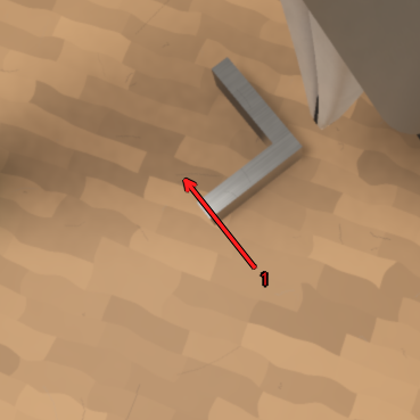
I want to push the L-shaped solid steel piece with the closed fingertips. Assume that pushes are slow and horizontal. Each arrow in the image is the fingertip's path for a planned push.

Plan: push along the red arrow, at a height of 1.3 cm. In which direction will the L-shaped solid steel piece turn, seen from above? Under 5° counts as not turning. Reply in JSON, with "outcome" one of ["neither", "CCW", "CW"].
{"outcome": "CW"}
